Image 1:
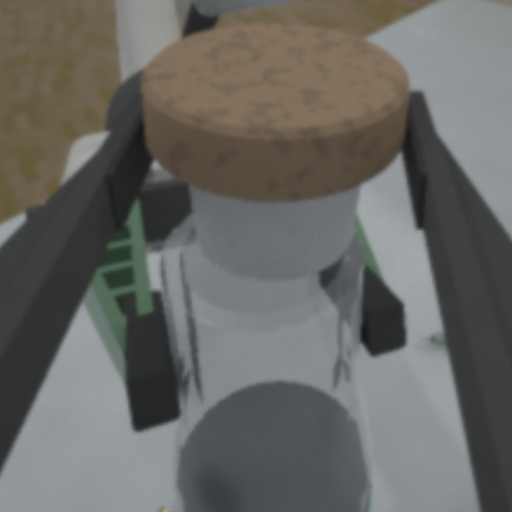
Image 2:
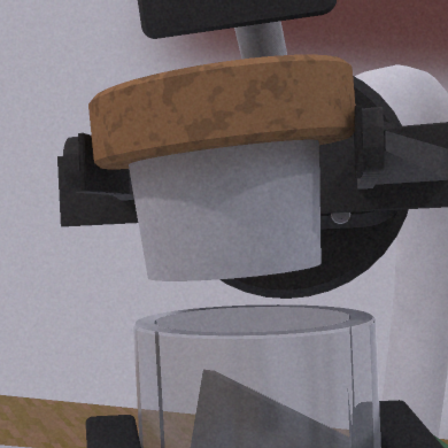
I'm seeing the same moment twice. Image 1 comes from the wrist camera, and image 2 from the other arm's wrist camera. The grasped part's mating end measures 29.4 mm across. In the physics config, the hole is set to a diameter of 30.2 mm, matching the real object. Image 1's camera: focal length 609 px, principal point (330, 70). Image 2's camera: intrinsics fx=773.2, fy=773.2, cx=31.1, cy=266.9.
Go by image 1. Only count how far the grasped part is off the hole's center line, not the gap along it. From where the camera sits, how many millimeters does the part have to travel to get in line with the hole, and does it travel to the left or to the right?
2.4 mm, to the left
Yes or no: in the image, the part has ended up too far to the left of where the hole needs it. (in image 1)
No
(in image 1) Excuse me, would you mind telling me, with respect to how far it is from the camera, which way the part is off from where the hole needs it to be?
Too near the camera
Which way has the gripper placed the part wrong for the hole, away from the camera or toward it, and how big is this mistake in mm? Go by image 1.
Toward the camera, 2.7 mm.
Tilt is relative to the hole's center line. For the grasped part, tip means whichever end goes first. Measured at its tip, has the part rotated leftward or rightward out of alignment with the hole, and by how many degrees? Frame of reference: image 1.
Leftward, 3°
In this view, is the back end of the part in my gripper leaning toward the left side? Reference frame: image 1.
No
